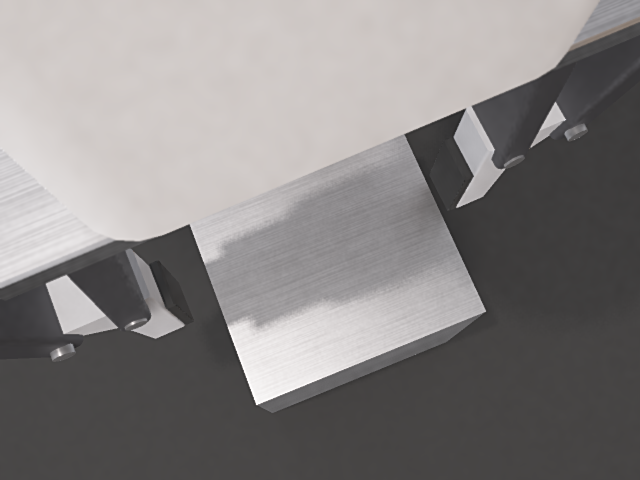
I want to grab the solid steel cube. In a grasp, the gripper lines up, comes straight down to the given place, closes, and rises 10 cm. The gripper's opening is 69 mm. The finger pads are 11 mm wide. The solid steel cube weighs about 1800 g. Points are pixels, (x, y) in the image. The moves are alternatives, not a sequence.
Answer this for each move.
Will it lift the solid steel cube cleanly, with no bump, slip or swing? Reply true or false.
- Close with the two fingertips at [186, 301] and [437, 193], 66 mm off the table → false
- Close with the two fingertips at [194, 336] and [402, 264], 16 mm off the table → false
